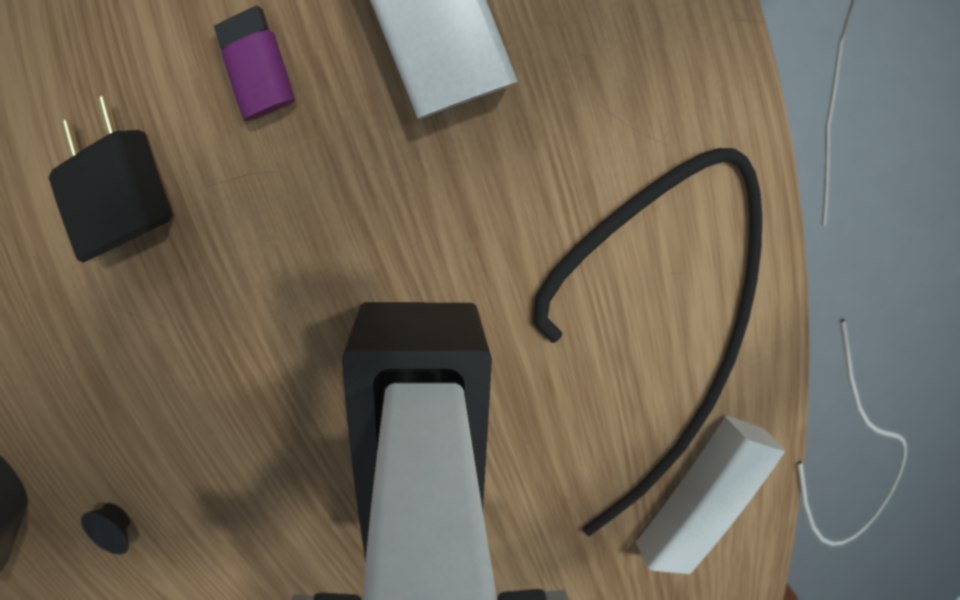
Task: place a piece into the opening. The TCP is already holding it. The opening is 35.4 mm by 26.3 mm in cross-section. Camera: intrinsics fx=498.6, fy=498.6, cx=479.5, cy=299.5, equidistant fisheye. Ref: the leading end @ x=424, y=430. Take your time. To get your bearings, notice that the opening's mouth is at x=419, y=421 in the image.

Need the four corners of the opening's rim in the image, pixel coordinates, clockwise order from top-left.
x=371, y=368, x=465, y=368, x=462, y=467, x=378, y=468
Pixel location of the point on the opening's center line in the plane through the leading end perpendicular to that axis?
x=419, y=430
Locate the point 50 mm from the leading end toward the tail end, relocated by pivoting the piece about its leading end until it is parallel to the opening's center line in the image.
x=428, y=561
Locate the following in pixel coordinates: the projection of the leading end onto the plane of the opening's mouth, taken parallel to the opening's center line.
x=424, y=421
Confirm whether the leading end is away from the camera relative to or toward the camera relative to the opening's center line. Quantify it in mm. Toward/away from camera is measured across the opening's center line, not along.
Away, 0.1 mm
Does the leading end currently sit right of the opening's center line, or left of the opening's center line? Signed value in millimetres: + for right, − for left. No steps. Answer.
1.6
